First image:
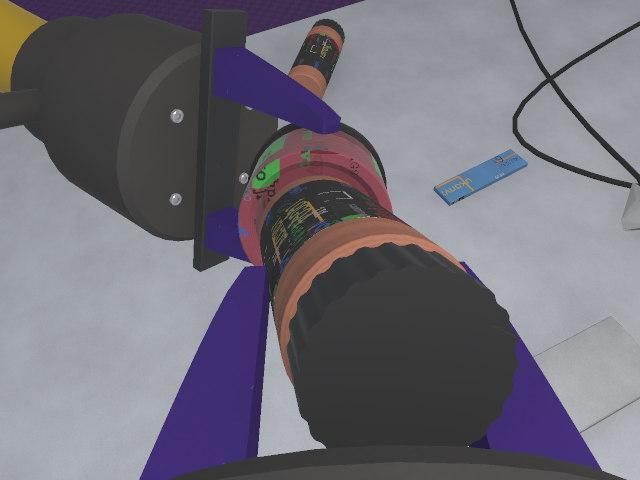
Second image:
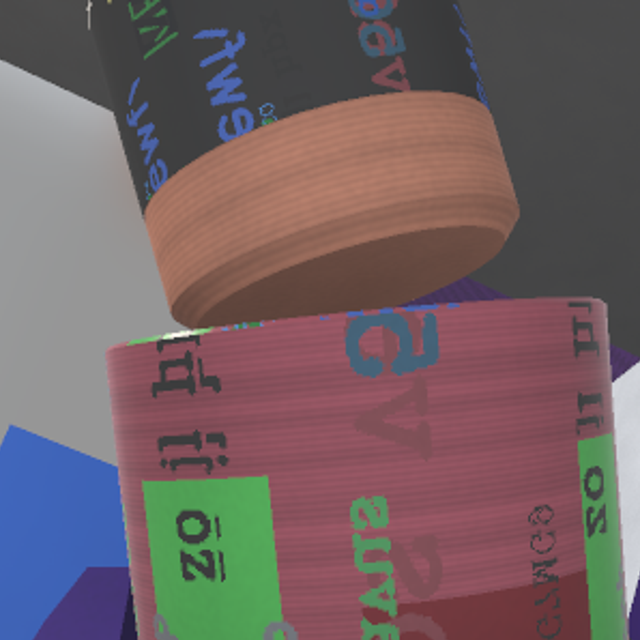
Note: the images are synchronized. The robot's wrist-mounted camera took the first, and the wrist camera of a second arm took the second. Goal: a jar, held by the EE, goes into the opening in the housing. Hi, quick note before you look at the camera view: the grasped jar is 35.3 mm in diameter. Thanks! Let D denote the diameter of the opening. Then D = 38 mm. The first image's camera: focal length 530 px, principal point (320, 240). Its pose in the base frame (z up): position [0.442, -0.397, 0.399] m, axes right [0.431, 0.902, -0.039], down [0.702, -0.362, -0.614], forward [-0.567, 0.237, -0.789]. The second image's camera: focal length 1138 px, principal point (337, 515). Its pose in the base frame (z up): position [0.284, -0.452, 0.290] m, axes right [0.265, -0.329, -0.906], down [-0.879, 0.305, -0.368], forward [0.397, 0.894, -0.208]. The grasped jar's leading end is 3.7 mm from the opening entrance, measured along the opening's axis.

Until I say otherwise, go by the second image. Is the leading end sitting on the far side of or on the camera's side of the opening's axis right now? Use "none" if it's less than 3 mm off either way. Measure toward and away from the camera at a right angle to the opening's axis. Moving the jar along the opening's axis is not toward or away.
none

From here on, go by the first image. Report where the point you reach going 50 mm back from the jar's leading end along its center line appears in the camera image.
(352, 287)

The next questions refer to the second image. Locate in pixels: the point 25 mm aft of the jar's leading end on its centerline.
(281, 47)

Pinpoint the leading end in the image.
(350, 288)

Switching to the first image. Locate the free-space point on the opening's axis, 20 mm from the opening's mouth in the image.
(314, 255)

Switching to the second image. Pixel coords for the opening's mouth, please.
(353, 327)

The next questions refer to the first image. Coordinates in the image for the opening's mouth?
(315, 227)

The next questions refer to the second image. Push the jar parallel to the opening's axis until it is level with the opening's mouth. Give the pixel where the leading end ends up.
(354, 327)

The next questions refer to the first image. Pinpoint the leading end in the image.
(316, 232)

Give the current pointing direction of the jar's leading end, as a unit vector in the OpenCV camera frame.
[-0.16, -0.25, 0.96]

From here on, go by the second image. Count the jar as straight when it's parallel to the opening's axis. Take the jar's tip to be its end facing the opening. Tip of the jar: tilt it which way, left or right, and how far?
10.7° to the left

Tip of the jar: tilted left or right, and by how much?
Right by 10.7°

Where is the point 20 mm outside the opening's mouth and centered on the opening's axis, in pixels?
(333, 118)

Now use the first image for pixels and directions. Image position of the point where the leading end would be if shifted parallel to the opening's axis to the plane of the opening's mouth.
(316, 227)

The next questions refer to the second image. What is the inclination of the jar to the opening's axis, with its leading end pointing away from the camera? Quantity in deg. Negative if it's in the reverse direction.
-8.0

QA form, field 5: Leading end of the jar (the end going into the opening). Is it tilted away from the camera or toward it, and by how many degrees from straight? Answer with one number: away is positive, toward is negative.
-8.0°
